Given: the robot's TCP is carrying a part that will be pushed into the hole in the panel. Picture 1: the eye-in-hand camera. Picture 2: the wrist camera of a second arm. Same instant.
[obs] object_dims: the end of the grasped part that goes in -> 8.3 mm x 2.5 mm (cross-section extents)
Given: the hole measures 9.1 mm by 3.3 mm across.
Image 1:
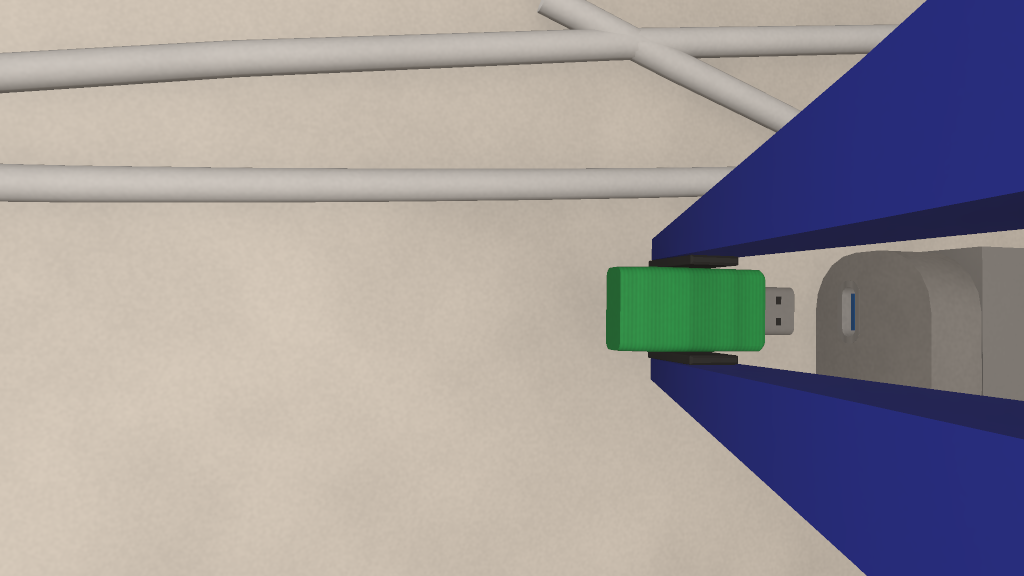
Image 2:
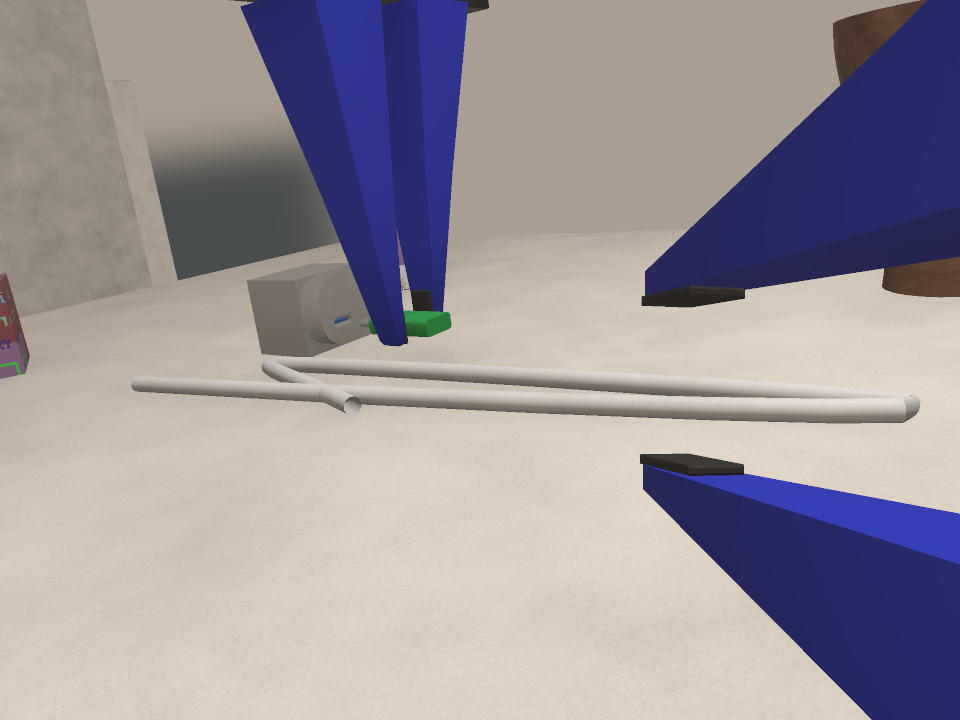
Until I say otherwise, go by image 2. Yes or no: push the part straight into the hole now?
Yes. It's lined up and straight, so slide it straight in.
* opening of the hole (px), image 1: (848, 312)
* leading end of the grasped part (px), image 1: (790, 311)
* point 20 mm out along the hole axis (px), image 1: (750, 310)
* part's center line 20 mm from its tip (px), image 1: (687, 309)
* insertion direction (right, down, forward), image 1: [0.97, 0.02, 0.25]
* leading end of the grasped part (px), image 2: (367, 321)
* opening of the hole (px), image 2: (343, 320)
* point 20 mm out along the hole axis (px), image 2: (382, 322)
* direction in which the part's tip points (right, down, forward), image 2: [-0.82, -0.06, 0.58]
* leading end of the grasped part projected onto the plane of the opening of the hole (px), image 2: (343, 320)
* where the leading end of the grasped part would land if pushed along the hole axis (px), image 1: (849, 312)
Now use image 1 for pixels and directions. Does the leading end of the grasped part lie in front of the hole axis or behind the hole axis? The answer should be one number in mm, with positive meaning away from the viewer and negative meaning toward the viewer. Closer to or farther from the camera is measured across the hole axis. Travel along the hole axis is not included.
-0.2
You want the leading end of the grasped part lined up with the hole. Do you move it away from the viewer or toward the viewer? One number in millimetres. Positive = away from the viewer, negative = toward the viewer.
0.2
